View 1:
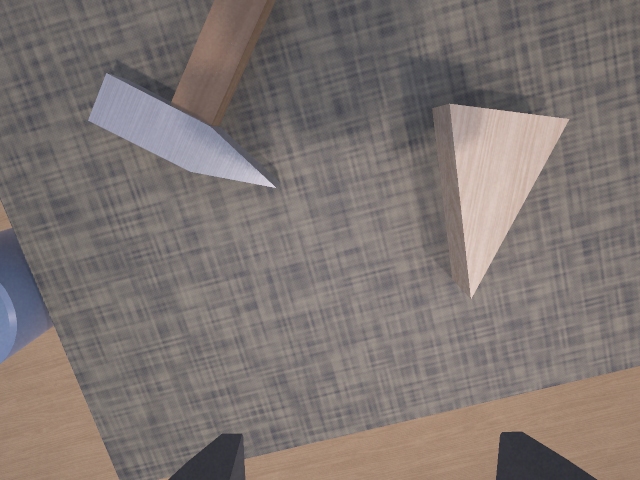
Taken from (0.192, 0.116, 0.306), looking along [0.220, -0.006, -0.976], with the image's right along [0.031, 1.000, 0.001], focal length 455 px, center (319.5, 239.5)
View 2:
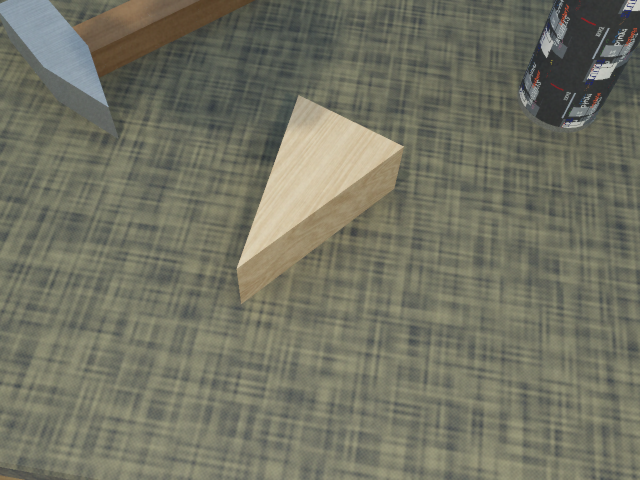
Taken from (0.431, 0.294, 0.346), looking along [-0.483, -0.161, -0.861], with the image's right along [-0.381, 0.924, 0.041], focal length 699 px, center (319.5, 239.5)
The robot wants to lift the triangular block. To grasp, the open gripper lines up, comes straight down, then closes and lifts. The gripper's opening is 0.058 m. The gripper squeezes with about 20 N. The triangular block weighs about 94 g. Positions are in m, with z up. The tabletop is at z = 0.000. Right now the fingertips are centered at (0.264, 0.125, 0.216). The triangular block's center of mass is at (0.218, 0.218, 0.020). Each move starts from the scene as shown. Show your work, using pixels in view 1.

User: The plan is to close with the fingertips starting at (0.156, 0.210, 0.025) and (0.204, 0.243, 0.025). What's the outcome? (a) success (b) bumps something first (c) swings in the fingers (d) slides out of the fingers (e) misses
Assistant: Open fingertips: (478, 70) and (529, 151)
Their height above the table: 0.025 m
Way in: a finger hits the triangular block at (550, 152).
Answer: b

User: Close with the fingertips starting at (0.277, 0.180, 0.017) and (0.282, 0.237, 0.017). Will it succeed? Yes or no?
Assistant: Open fingertips: (419, 266) and (506, 270)
Their height above the table: 0.017 m
Way in: clear.
The fingers overlap it by 0.024 m from their tips.
Width at the pads: 0.012 m
Once gripped, the pads press on it about 15° from head-on.
Weight: about 94 g
Center of mass: (483, 175), 0.062 m horizontally from the middle of where it's gripped
The pads can hold that.
Answer: Yes

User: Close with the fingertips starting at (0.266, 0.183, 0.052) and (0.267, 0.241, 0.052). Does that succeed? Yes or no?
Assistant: Open fingertips: (438, 264) and (539, 264)
Their height above the table: 0.052 m
Way in: clear.
Between the pads: nothing. They close 0.012 m short of it.
Answer: No
